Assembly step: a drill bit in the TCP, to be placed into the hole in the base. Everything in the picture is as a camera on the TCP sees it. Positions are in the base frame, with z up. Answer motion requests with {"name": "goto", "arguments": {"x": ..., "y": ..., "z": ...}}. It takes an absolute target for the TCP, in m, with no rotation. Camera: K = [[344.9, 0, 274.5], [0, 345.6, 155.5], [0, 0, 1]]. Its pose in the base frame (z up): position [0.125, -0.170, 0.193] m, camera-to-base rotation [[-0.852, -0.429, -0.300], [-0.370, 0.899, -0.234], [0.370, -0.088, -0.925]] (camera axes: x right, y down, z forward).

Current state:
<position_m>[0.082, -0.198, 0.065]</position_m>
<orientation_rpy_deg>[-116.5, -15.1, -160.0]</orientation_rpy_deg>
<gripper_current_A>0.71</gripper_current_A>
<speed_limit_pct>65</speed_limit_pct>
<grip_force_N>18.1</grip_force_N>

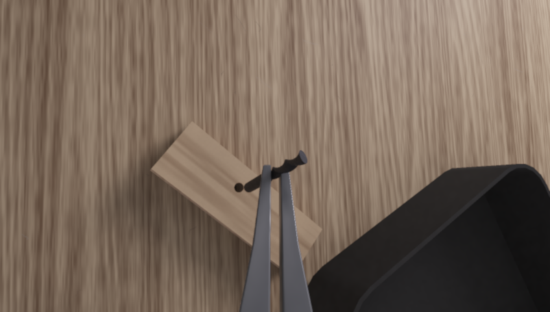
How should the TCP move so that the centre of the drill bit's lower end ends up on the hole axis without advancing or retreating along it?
{"name": "goto", "arguments": {"x": 0.082, "y": -0.198, "z": 0.065}}
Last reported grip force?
18.1 N
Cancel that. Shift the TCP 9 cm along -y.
{"name": "goto", "arguments": {"x": 0.082, "y": -0.288, "z": 0.065}}
